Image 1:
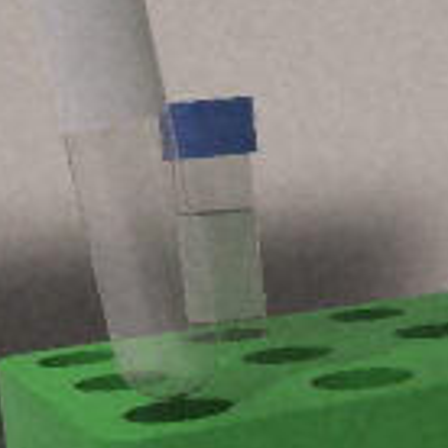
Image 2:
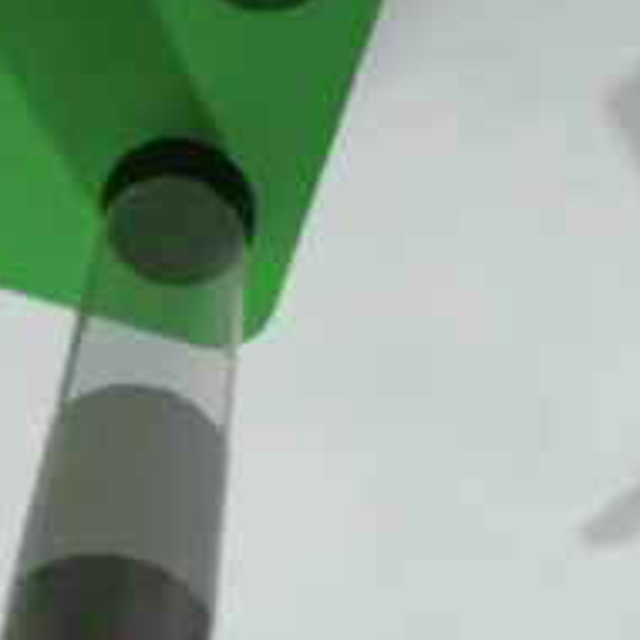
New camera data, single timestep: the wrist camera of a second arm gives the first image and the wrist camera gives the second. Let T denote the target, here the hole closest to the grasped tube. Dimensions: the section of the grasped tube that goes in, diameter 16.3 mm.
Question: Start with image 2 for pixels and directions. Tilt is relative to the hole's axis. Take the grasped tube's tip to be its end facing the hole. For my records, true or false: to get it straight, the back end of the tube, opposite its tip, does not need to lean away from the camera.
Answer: True
